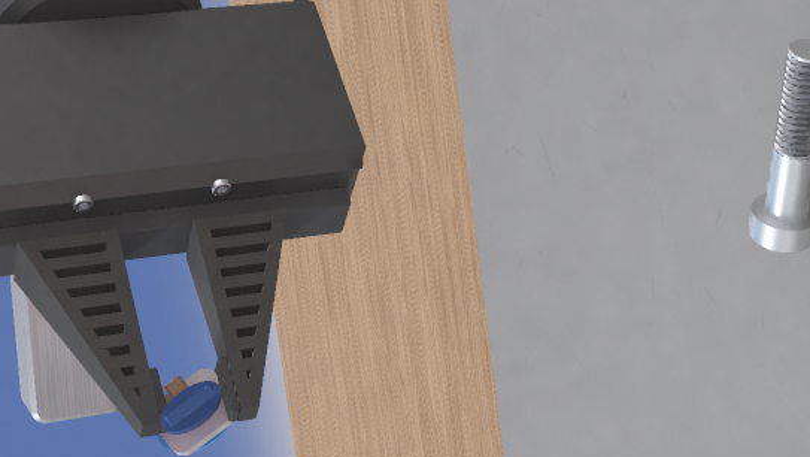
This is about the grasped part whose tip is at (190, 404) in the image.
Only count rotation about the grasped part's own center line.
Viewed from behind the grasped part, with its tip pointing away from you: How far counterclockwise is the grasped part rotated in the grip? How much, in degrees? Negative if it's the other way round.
-27.0
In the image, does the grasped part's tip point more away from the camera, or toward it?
toward
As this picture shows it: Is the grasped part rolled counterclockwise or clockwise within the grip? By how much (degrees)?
counterclockwise, 27.0 degrees
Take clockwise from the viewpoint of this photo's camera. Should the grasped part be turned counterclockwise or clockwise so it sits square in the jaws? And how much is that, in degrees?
clockwise, 27.0 degrees
